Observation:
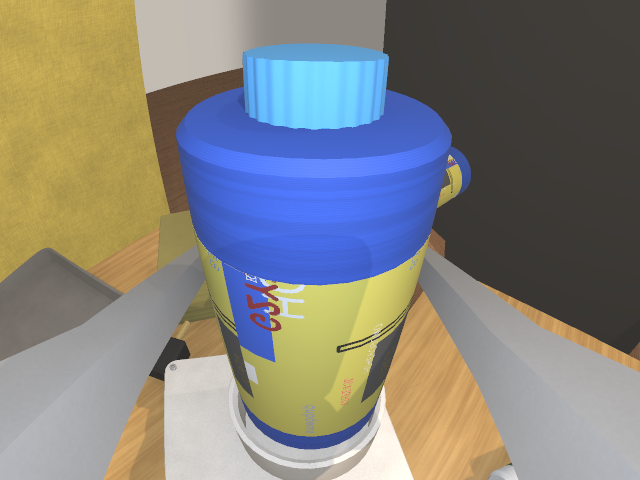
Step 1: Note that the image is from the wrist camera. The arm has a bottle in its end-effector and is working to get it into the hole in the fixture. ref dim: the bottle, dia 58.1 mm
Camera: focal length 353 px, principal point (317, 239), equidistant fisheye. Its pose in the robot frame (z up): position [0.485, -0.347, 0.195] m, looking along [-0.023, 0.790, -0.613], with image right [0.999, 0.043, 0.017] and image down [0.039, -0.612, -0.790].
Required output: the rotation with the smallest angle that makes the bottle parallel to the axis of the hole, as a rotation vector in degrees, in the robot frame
[0, 0, 0]
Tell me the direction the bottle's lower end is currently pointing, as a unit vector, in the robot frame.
[-0.01, 0.00, -1.00]
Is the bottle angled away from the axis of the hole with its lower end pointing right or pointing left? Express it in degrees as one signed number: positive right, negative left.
0
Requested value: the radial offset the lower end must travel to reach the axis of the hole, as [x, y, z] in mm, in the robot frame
[-1.4, 0.8, 0.0]
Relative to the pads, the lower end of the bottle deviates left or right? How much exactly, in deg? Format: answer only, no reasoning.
0°
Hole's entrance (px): (306, 393)
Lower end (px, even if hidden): (309, 387)
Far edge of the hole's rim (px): (306, 338)
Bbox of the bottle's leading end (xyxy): [246, 338, 372, 446]
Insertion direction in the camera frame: [-0.02, 0.79, 0.61]
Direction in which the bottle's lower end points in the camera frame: [-0.02, 0.79, 0.61]
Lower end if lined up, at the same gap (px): (306, 386)
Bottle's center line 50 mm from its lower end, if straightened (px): (309, 314)
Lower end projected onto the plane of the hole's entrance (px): (309, 394)
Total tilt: 0°
